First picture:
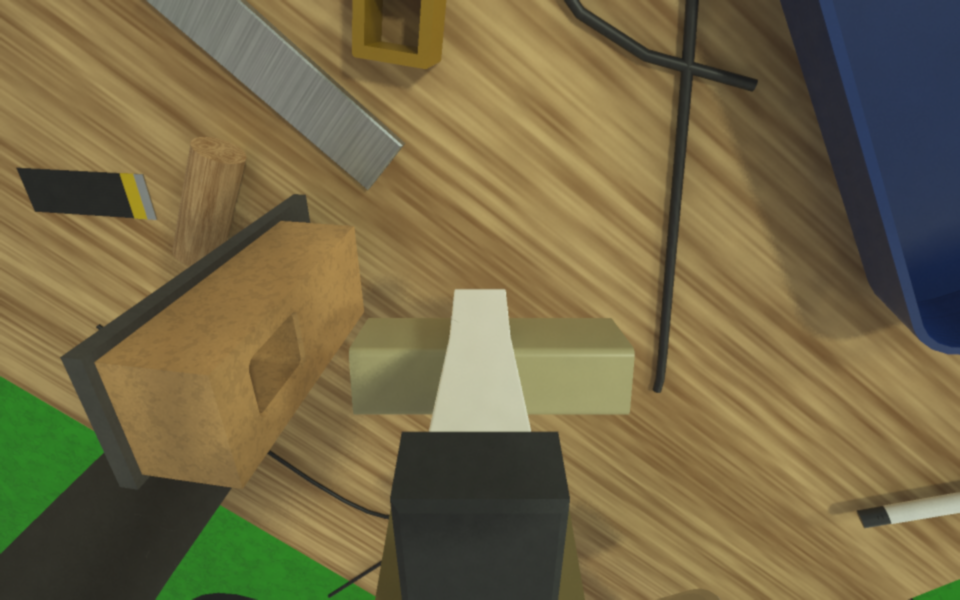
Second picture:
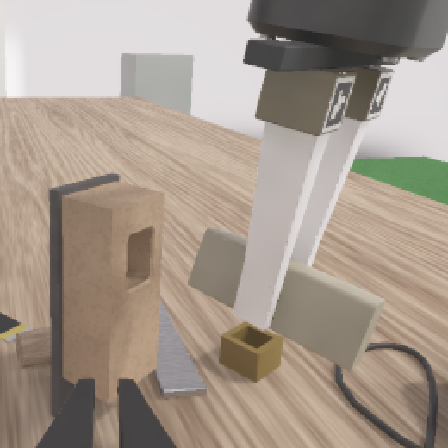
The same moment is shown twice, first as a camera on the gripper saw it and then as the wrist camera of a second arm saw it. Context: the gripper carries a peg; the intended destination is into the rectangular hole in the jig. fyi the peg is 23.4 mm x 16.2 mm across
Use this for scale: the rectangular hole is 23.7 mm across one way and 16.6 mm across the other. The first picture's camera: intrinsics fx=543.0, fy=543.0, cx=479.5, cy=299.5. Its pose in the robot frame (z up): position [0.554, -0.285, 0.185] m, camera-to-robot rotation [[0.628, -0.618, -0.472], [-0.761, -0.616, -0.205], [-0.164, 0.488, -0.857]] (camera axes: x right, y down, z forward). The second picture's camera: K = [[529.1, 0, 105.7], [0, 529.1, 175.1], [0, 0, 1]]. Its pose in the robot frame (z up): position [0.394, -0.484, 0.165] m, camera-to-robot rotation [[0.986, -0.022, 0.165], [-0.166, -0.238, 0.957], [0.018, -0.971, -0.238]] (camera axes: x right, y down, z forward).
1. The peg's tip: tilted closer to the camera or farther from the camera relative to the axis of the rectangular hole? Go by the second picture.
Closer

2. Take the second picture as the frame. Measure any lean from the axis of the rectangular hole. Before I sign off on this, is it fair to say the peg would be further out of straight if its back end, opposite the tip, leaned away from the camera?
Yes

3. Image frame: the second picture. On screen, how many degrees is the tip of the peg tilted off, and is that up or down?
8.4°, up

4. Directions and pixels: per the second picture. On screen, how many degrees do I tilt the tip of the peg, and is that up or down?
8.4°, down

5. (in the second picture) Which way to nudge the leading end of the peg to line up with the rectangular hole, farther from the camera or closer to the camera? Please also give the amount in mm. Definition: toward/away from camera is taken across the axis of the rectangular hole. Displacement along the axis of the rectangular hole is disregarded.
Closer, 4.1 mm

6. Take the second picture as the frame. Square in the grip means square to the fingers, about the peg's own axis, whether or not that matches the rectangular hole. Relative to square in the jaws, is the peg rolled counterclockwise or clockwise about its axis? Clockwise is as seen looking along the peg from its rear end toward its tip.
Clockwise

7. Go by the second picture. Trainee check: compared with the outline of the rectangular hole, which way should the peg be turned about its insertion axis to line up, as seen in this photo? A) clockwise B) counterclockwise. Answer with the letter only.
B

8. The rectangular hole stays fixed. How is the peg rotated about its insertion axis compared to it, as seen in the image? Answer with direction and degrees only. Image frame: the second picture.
clockwise 13.3 degrees

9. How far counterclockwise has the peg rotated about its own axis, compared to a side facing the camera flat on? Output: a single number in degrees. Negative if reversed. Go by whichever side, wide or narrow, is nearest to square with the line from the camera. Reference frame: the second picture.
+15.3

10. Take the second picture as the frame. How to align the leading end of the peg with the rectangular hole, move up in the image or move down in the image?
Down

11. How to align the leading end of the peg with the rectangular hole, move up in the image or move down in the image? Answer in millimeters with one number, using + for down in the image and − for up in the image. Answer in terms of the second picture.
+9.3

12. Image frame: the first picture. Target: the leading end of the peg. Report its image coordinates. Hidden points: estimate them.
(362, 363)

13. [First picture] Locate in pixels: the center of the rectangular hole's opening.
(280, 362)

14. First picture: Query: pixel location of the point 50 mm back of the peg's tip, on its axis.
(570, 363)

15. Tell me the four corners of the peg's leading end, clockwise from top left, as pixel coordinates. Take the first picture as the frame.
(369, 316), (373, 374), (353, 417), (348, 349)

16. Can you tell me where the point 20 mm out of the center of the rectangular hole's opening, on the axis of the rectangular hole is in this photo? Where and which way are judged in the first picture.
(352, 370)

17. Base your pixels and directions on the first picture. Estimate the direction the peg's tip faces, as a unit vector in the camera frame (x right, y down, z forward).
[-1.00, 0.00, 0.00]

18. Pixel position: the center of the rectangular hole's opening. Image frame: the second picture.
(140, 259)

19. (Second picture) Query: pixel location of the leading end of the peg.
(205, 255)

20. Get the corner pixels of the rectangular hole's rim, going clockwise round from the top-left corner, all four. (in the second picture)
(128, 237), (153, 227), (151, 279), (127, 292)

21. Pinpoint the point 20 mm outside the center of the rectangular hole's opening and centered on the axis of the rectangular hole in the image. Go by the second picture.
(181, 273)

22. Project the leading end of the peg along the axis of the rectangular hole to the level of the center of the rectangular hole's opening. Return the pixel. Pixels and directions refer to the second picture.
(152, 239)

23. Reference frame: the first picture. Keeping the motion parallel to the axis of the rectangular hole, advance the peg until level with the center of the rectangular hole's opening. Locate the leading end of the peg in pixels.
(261, 352)
